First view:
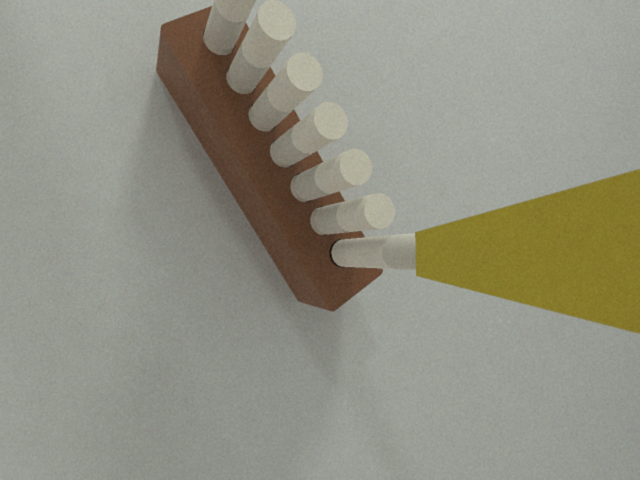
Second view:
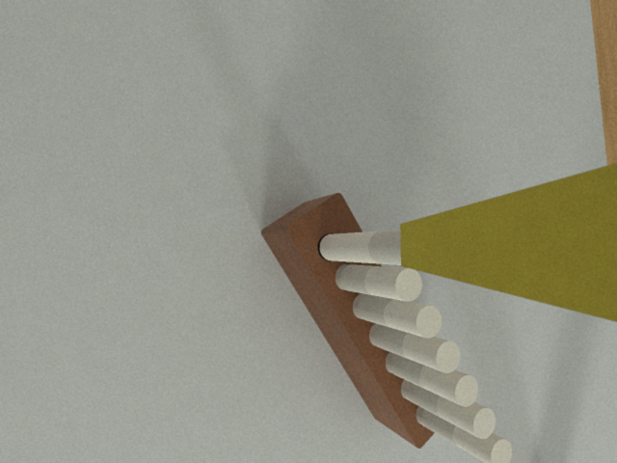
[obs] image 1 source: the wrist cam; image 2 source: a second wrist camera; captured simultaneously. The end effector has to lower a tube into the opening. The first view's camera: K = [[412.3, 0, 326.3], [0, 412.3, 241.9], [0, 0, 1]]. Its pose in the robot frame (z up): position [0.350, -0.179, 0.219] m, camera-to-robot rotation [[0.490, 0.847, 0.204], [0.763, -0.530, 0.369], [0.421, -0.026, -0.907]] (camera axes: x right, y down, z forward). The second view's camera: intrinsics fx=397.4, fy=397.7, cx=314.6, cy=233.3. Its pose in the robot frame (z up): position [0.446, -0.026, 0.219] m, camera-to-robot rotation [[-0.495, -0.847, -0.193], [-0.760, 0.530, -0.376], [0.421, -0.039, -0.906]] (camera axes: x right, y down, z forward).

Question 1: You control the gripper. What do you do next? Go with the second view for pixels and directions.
It's lined up and straight, so push it straight in.
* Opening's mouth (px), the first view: (342, 253)
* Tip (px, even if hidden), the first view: (343, 253)
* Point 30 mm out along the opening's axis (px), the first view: (375, 253)
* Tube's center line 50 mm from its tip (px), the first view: (404, 251)
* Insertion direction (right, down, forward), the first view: [-0.42, 0.03, 0.91]
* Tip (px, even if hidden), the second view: (330, 247)
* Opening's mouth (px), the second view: (329, 247)
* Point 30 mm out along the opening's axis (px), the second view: (361, 246)
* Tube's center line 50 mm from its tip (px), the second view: (390, 247)
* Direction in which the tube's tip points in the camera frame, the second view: [-0.42, 0.03, 0.91]
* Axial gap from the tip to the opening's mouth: 1 mm
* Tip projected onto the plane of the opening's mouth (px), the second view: (330, 247)
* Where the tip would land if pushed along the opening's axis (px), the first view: (342, 253)

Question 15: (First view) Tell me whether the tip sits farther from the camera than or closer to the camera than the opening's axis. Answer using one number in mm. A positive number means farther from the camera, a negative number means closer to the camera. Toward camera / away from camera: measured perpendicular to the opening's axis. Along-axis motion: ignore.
0
